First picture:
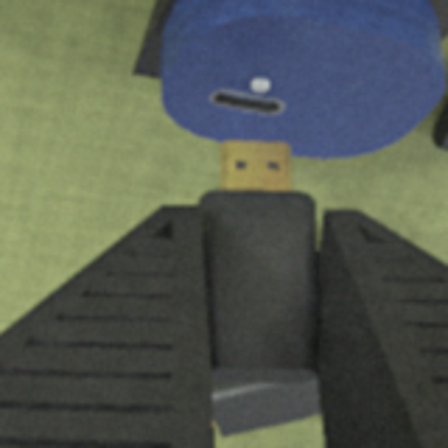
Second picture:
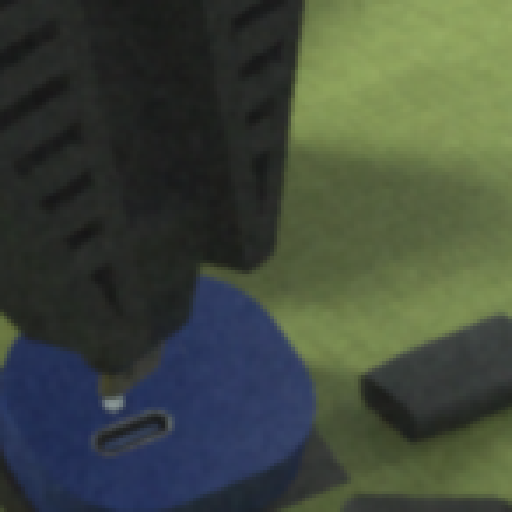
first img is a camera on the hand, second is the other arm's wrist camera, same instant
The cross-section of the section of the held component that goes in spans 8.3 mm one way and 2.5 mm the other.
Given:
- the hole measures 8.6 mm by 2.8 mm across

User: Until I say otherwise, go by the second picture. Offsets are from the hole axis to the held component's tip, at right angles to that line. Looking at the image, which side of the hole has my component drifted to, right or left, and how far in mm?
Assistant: Left, 1.3 mm
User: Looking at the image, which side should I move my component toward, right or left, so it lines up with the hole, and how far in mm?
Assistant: Right, 1.3 mm
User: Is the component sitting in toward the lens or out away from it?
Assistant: out
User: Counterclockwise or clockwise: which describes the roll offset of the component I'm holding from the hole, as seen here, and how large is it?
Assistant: Counterclockwise, 16°.
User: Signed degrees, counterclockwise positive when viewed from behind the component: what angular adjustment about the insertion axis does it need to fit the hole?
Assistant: -16
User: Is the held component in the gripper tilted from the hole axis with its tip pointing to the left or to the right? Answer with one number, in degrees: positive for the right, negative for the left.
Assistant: 0
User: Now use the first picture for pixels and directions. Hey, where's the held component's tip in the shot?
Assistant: [255, 145]
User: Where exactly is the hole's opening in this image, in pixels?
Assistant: [247, 102]
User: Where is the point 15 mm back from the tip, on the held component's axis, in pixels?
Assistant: [258, 265]
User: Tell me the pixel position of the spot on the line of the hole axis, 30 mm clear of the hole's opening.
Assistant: [251, 338]
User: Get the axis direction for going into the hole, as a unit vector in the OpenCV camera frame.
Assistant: [0.03, -0.91, 0.41]
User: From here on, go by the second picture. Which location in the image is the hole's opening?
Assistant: [132, 432]
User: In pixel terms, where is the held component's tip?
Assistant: [129, 377]
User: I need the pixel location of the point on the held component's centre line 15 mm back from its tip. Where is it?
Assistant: [144, 286]
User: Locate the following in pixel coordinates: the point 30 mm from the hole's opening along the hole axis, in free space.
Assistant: [164, 251]
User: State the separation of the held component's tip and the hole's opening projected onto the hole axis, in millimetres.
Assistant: 7.3 mm
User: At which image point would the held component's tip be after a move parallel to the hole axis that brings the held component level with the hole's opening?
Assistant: [122, 417]
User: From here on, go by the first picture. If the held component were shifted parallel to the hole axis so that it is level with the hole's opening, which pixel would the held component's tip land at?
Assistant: [254, 92]
